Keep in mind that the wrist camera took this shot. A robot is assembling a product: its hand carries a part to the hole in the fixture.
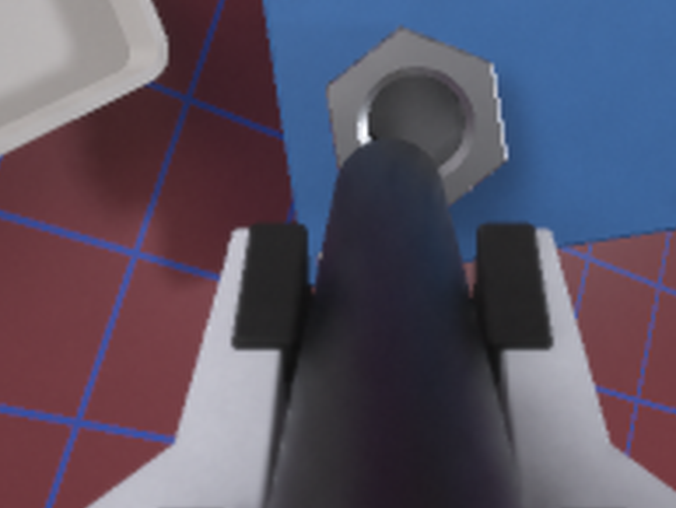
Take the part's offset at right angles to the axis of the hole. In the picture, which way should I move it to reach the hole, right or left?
right
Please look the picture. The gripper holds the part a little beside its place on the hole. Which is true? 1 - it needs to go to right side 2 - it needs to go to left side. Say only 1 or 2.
1
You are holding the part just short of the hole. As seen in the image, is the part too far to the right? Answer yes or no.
No
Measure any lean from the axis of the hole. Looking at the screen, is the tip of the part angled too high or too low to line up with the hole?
Too high
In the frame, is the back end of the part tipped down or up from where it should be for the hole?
down
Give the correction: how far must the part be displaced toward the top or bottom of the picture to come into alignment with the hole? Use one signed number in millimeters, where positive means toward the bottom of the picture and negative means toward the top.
-7.5 mm
